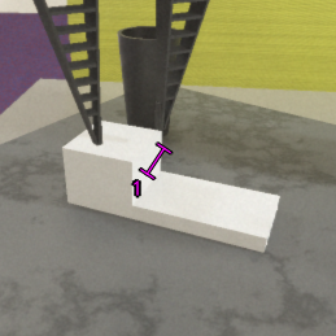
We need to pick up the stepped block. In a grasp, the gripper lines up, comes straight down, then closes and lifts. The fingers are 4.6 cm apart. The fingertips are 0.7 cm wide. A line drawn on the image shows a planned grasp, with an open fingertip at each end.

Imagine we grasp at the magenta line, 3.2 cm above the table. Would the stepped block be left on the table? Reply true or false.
true
